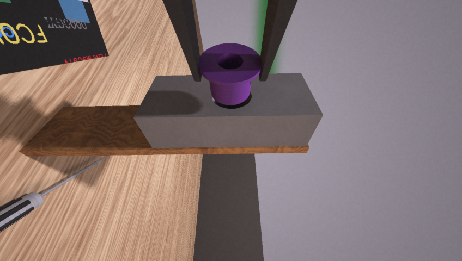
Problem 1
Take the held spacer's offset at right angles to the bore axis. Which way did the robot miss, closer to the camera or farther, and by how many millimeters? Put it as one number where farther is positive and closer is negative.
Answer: -7.1 mm
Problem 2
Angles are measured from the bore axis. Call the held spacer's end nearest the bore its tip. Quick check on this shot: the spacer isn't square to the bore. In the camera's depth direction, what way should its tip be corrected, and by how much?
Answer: Toward the camera, 9°
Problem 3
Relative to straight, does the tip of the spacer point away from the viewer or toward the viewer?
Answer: away
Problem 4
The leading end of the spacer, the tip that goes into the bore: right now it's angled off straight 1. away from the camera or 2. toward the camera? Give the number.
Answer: 1
